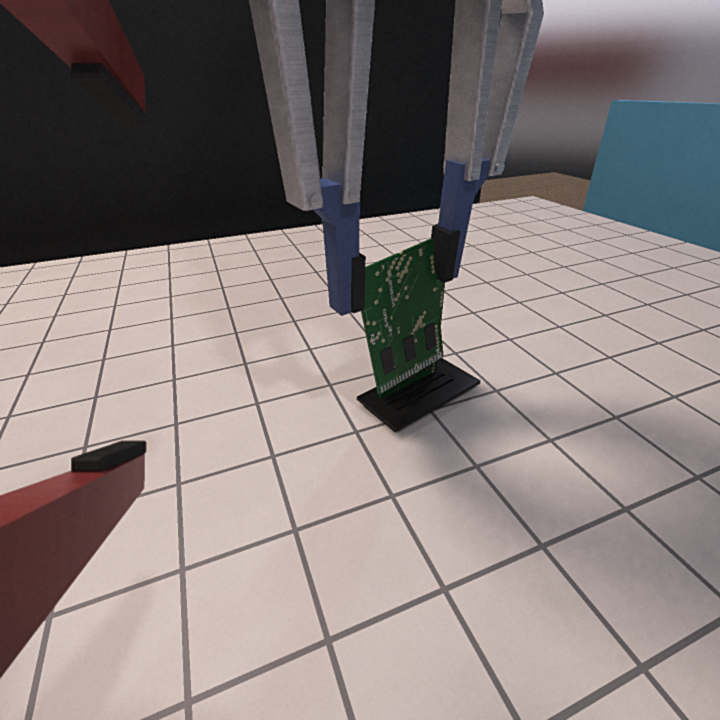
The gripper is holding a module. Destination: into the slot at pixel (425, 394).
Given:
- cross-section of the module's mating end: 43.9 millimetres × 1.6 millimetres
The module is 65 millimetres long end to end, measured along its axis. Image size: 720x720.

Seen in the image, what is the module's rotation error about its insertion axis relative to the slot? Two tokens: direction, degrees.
clockwise 2.6
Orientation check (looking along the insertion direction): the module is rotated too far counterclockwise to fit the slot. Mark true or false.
False
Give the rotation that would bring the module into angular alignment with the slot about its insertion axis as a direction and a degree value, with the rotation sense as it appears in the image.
anticlockwise 2.6 deg
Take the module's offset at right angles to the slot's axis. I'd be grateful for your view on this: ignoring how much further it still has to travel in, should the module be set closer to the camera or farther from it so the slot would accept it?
farther
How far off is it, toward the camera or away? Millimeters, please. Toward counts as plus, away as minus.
+8.2 mm
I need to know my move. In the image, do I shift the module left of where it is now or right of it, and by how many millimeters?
Right of it, 8.0 mm
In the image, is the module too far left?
Yes
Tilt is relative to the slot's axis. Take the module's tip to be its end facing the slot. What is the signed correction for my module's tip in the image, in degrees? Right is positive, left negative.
-9.2°
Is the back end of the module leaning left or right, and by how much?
Left, 9.2°
